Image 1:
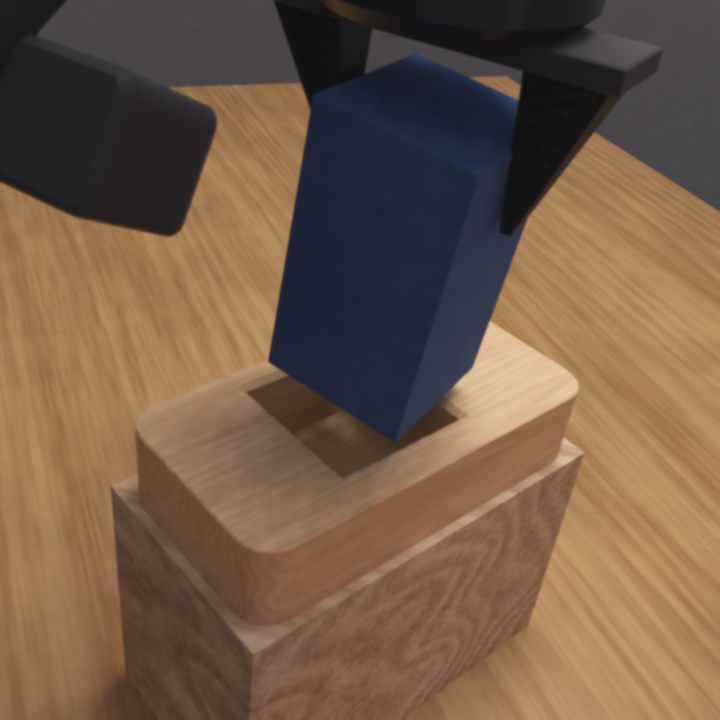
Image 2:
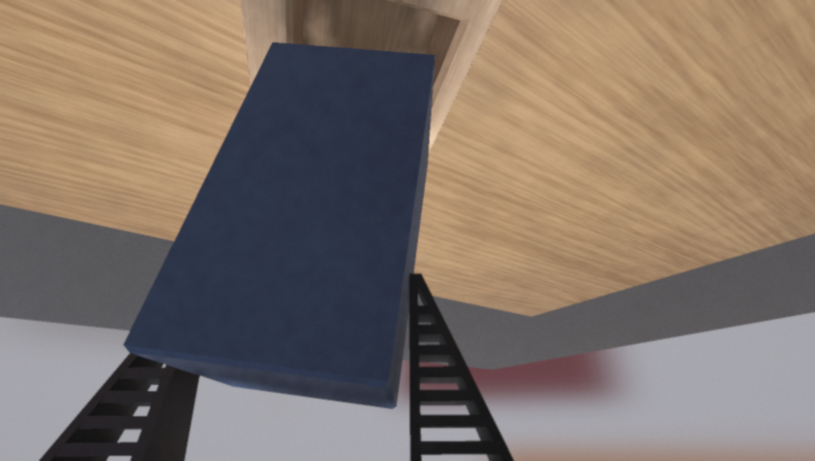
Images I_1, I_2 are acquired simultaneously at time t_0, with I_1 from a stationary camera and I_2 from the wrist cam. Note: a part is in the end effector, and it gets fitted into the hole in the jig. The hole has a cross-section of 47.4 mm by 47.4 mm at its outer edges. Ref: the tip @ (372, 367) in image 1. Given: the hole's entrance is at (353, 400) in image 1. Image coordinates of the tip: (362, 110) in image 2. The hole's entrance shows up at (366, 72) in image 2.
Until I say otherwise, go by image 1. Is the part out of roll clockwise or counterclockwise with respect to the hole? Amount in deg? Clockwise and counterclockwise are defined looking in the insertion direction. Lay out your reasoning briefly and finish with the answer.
Across its tip, its midline runs from (315, 332) to (432, 403)
Matched to the hole, that would run from (328, 326) to (420, 412)
So it's rolled about 15° counterclockwise
So: 15° counterclockwise
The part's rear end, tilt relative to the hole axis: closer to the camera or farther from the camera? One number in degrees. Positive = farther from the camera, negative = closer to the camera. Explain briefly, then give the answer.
Tip at (372, 367)
50 mm back along its center line: (409, 231)
If it were straight, that would be at (392, 220)
The difference has a component of 6.8 px closer to the camera
At about 1.61 px/mm, that's 6.8 / 1.61 = 4.2 mm
Its rear end leans asin(4.2 / 50) = 5° that way, so its tip points farther from the camera
So: -5
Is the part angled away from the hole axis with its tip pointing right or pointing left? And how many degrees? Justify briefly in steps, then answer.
Tip at (372, 367)
50 mm back along its center line: (409, 231)
If it were straight, that would be at (392, 220)
The difference has a component of 18.0 px right
At about 3.65 px/mm, that's 18.0 / 3.65 = 4.9 mm
Its rear end leans asin(4.9 / 50) = 6° that way, so its tip points left
So: 6° left
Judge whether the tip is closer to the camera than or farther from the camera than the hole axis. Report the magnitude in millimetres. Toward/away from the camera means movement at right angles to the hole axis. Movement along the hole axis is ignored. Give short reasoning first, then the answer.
Image 1: tip at (372, 367), hole at (353, 400)
Image 2: tip at (362, 110), hole at (366, 72)
Let g be the gap along the axis, d the offset away from image 1's camera, and s the offset to the right in image 1
s ≈ 4.7 mm
In image 1 it looks 11.0 mm out along the axis: 0.79 g + 0.61 d - 0.01 s = 11.0
In image 2 it looks -0.6 mm across the axis (right is positive): 0.62 d - 0.78 s = -0.6
Solving: g = 10.2 mm, d = 4.9 mm
So: 4.9 mm farther
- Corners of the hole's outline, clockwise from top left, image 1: (246, 387), (361, 341), (460, 414), (343, 473)
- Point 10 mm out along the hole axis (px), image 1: (356, 374)
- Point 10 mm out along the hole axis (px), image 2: (365, 94)
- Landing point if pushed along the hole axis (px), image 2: (363, 88)
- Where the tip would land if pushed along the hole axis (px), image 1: (369, 393)
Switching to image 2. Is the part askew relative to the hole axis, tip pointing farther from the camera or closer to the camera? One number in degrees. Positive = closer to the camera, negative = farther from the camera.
0
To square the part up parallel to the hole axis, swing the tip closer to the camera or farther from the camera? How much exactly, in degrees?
0°
